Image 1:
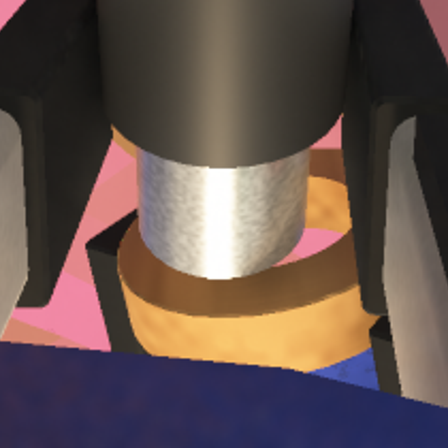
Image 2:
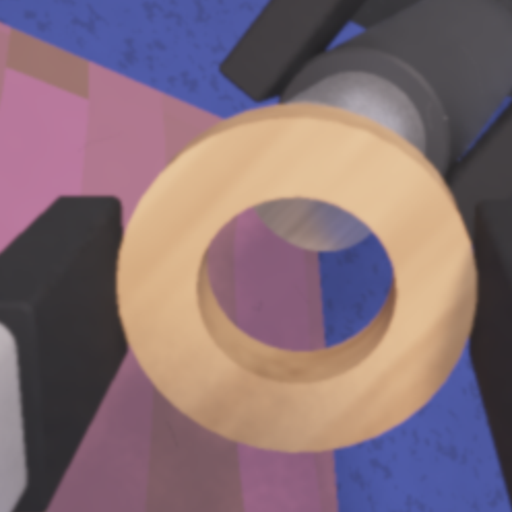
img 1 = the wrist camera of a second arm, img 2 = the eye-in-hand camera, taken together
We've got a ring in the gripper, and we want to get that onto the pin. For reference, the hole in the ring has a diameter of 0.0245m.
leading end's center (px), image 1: [272, 218]
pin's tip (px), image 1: [222, 215]
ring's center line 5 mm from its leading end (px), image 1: [278, 250]
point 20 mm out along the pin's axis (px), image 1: [220, 326]
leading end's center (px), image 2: [300, 266]
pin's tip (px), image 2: [313, 177]
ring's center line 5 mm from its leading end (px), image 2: [298, 280]
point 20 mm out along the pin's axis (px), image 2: [252, 231]
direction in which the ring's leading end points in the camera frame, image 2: [0.01, -0.23, 0.97]
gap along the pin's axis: 7.2 mm
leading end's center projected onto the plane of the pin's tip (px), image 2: [319, 245]
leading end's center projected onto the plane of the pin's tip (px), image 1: [274, 178]
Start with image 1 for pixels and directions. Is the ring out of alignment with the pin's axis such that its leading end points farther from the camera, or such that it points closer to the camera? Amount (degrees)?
farther, 14 deg
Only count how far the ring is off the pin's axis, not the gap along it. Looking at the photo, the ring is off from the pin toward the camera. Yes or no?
No
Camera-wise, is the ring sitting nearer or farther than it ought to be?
farther
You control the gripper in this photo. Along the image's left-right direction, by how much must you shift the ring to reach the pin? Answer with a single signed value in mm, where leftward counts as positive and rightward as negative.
+6.6 mm
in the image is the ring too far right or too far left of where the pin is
too far right
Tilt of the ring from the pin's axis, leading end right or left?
left
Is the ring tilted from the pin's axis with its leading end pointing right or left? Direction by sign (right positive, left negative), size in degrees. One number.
-13
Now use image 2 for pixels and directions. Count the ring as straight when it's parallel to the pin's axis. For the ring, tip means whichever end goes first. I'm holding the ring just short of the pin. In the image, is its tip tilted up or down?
Down
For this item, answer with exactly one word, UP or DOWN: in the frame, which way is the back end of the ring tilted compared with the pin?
UP
